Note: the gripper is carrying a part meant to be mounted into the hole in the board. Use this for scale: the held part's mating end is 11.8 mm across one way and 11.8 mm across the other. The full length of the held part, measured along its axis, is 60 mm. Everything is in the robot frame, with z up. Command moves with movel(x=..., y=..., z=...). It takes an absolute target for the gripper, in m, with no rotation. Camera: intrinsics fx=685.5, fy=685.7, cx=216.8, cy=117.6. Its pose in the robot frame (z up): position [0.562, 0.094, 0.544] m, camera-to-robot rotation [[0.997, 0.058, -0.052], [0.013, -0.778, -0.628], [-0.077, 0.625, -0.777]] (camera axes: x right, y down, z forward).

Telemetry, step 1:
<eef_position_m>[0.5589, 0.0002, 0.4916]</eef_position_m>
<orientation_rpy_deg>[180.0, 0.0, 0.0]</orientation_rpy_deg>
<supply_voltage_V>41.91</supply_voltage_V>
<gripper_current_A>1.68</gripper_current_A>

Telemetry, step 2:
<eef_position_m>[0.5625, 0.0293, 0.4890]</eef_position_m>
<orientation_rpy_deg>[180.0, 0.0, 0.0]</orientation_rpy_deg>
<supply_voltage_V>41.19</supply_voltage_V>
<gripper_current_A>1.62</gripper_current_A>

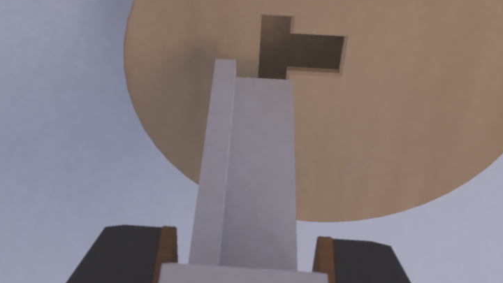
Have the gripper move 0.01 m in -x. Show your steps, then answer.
Now at [0.5625, 0.0293, 0.4890]
Move by [-0.0100, 0.0000, 0.0000]
x: 0.5625 - 0.0100 = 0.5525
y: 0.0293 + 0.0000 = 0.0293
z: 0.4890 + 0.0000 = 0.4890
So: movel(x=0.5525, y=0.0293, z=0.4890)
